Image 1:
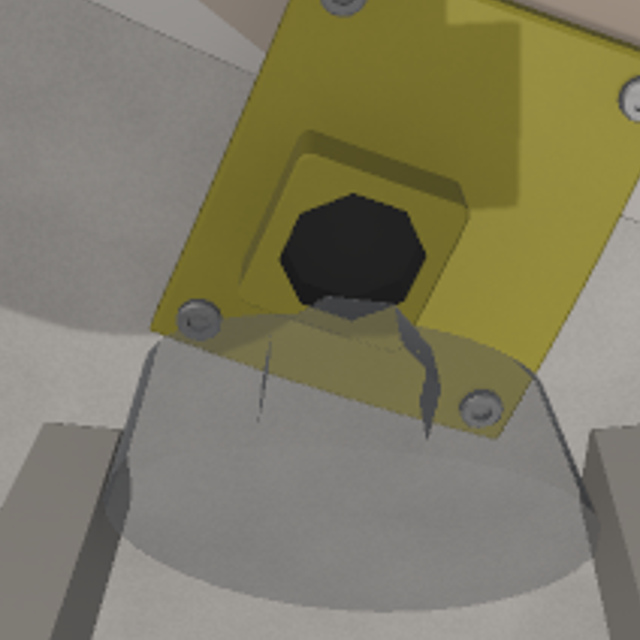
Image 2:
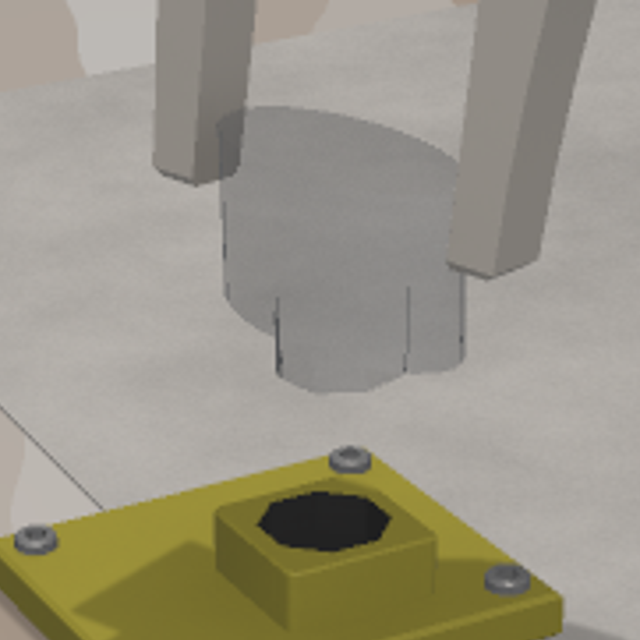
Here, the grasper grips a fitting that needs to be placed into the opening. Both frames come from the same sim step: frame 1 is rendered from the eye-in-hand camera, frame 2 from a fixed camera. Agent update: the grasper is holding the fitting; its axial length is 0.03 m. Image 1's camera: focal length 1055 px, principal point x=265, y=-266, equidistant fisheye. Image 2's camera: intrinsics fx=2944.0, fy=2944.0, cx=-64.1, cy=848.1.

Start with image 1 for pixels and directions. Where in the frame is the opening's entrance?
x=353, y=258

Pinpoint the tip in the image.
x=346, y=363

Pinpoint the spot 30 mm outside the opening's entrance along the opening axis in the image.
x=361, y=389

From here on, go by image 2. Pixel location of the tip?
x=342, y=366

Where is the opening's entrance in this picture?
x=324, y=521

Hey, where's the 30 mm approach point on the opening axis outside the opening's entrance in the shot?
x=327, y=312

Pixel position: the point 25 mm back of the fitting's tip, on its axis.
x=338, y=183

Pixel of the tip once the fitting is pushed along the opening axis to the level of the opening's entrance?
x=340, y=519

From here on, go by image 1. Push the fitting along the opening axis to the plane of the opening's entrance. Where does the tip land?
x=342, y=270

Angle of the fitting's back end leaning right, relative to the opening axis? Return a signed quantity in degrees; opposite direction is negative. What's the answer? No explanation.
1

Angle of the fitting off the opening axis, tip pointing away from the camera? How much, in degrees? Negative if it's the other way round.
2

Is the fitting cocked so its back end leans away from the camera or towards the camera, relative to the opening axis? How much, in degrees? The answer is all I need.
towards, 2°

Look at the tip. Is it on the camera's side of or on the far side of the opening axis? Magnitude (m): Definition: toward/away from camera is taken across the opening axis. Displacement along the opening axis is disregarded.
far side, 0.0016 m
